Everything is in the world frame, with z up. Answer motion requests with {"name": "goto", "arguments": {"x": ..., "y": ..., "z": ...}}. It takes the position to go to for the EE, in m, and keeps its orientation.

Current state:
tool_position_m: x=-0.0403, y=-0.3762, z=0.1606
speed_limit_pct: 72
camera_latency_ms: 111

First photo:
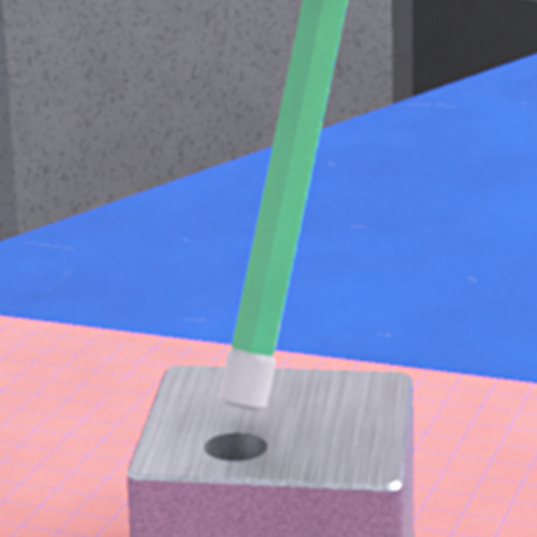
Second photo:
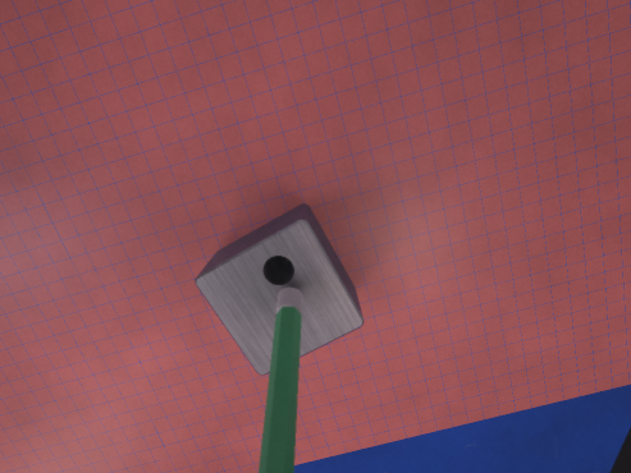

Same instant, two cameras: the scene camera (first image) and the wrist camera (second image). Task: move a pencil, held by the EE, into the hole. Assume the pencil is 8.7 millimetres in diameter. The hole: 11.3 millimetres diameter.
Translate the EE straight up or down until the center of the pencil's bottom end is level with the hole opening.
{"name": "goto", "arguments": {"x": -0.0403, "y": -0.3762, "z": 0.1569}}
